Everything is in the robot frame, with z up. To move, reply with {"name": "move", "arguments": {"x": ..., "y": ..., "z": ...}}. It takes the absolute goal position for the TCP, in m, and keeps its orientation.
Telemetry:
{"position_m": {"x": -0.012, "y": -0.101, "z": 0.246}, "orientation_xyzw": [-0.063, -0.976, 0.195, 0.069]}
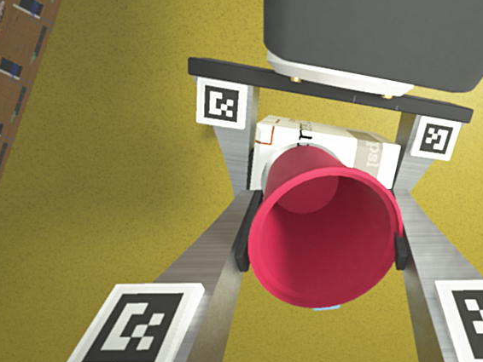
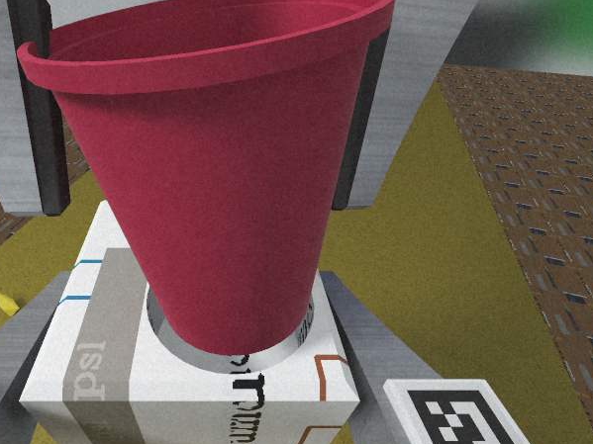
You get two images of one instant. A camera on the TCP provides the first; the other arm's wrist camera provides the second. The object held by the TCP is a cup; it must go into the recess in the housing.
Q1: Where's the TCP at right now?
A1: {"x": -0.012, "y": -0.101, "z": 0.246}
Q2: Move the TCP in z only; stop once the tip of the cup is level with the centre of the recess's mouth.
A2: {"name": "move", "arguments": {"x": -0.012, "y": -0.101, "z": 0.241}}
